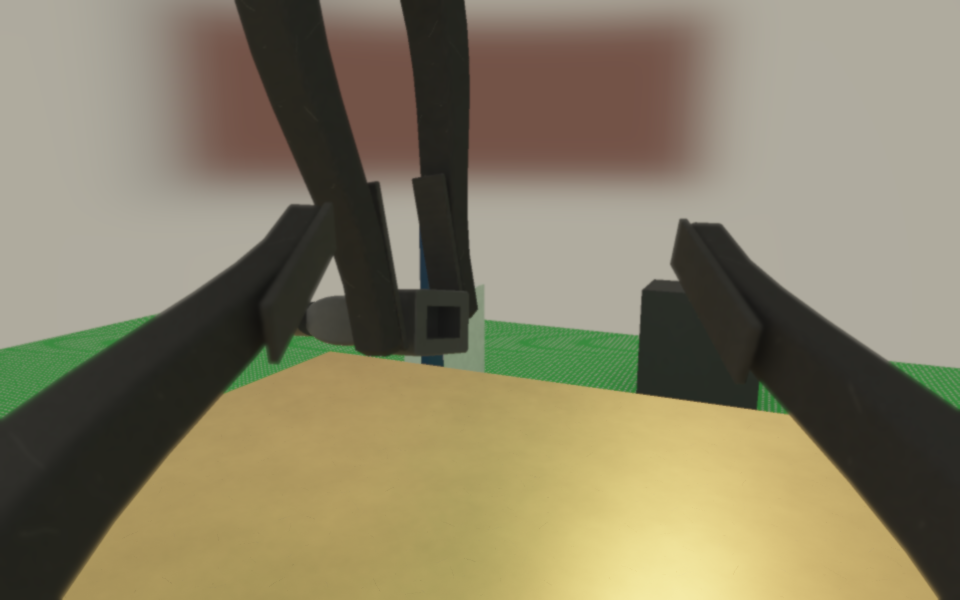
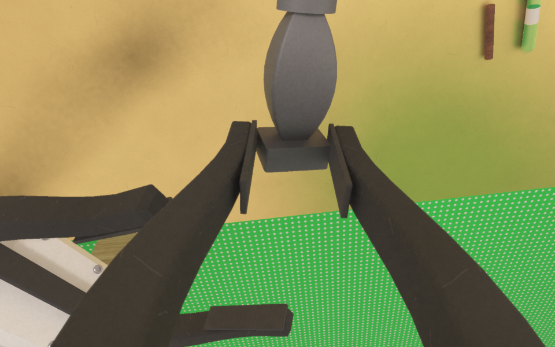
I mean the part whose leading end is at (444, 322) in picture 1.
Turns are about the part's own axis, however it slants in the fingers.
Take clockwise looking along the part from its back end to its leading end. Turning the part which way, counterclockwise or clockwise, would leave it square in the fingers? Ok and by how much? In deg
clockwise, 15 degrees
